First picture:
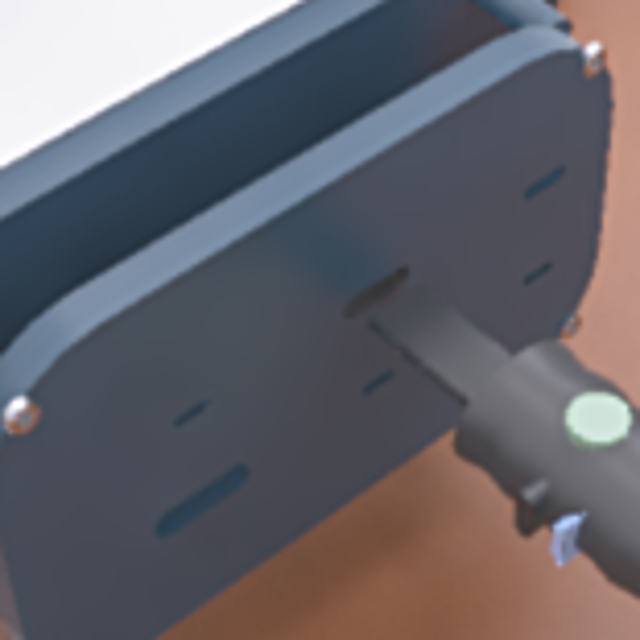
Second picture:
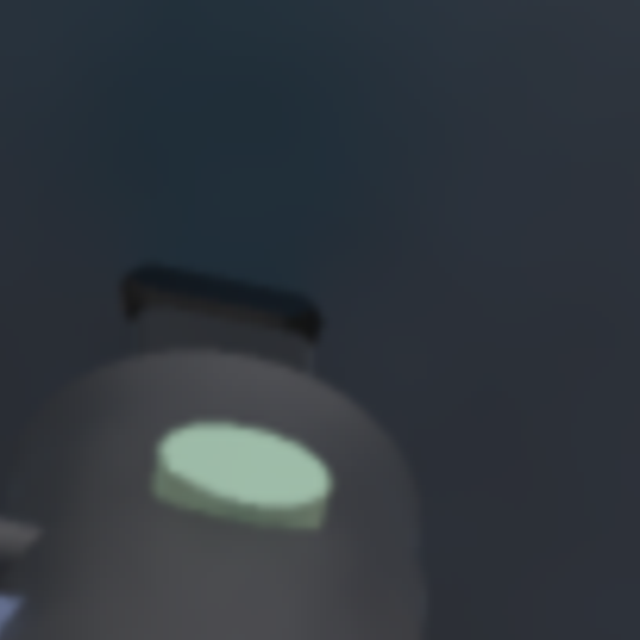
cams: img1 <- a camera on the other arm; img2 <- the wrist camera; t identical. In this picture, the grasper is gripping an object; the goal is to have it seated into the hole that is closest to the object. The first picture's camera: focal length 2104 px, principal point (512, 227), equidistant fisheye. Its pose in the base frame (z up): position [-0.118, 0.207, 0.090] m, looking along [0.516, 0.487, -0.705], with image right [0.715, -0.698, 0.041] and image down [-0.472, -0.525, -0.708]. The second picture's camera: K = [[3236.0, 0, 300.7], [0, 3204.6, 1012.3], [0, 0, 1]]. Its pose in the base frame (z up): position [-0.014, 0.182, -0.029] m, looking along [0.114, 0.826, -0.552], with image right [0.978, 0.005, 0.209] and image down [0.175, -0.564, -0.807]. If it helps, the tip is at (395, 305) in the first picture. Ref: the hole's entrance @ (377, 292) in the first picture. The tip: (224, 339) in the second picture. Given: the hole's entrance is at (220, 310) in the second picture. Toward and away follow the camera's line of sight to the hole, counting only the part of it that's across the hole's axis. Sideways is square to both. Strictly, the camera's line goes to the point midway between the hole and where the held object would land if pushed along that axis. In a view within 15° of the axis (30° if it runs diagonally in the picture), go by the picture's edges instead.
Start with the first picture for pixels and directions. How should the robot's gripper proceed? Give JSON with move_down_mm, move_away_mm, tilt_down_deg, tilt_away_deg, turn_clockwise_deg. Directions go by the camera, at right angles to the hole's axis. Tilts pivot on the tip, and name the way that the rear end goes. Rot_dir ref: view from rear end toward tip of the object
{"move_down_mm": 0.1, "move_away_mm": -0.4, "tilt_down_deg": 0, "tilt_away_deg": 0, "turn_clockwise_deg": 0}

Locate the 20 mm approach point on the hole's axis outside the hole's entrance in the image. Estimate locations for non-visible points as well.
(495, 387)

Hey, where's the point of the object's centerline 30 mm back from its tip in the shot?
(577, 453)

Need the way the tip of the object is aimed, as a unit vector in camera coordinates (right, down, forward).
[-0.70, -0.53, 0.49]

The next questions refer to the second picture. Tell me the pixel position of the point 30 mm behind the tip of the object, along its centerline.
(207, 618)

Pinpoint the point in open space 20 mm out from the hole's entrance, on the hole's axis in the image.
(208, 480)

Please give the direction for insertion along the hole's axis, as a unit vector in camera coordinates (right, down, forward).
[0.00, -0.56, 0.83]

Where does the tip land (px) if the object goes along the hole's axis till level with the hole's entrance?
(226, 317)

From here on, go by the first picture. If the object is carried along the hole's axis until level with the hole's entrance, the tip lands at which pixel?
(379, 292)
